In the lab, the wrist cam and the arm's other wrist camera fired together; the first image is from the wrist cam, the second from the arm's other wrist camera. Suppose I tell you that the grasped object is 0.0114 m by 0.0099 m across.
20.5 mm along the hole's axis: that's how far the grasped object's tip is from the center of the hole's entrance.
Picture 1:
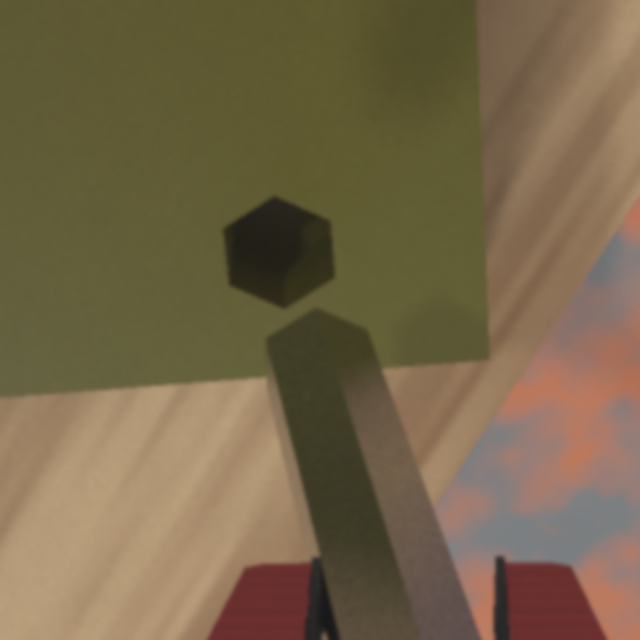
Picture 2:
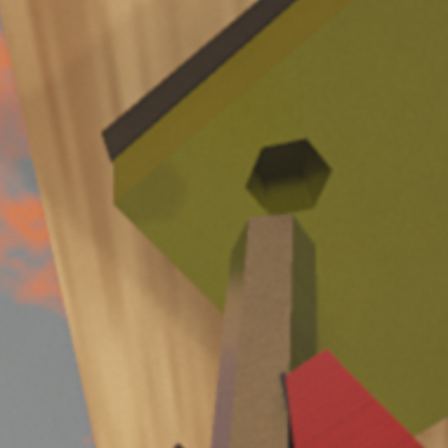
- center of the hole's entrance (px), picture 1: [279, 253]
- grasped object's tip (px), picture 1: [316, 358]
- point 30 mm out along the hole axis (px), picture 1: [275, 377]
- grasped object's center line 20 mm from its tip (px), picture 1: [350, 468]
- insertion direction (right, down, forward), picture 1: [-0.10, -0.39, 0.91]
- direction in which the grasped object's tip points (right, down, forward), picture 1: [-0.23, -0.44, 0.87]
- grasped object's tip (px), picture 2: [273, 247]
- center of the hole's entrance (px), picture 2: [288, 178]
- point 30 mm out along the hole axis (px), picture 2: [318, 283]
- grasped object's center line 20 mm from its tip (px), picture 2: [269, 335]
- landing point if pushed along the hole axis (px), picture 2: [257, 179]
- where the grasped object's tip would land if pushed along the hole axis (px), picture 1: [315, 276]
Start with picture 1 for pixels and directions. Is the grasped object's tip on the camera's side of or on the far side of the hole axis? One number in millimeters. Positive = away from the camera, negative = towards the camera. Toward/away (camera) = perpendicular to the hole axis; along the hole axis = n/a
2.7
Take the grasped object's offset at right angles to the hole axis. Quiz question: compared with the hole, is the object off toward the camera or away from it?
Away from it
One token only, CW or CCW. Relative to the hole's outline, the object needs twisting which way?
CCW
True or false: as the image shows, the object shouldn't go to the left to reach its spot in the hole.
False
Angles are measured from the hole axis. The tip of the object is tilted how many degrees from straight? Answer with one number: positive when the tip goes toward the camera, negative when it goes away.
+3°
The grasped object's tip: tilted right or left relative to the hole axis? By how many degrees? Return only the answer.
8° left
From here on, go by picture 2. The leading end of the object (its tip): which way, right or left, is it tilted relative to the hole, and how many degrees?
Right, 8°
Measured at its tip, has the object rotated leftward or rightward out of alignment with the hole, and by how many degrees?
Rightward, 8°
